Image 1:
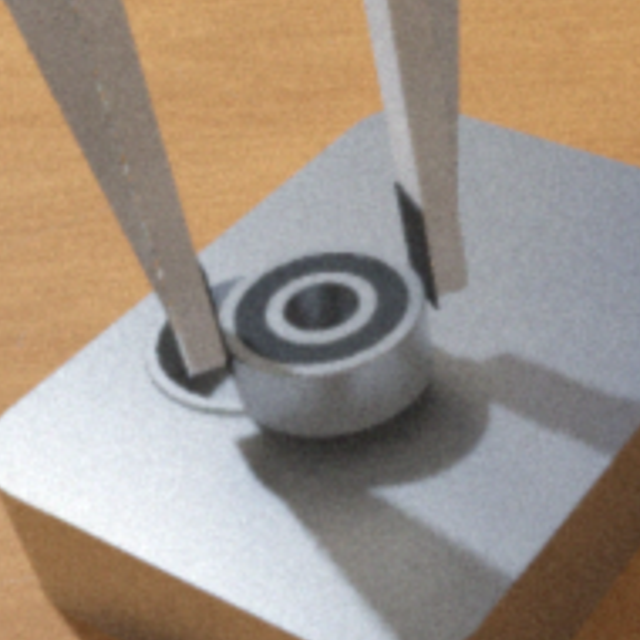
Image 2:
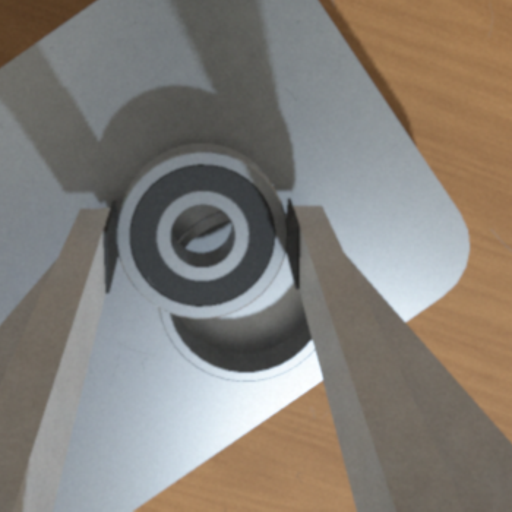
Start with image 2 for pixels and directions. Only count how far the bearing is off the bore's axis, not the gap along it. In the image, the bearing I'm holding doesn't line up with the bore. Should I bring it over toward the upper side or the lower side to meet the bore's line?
lower
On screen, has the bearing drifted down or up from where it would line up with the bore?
Up
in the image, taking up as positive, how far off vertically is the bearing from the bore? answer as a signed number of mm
+15 mm
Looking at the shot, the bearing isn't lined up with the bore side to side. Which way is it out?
Left
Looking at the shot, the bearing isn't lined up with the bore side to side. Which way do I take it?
Right
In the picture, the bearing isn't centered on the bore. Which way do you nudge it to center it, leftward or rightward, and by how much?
Rightward, 9 mm
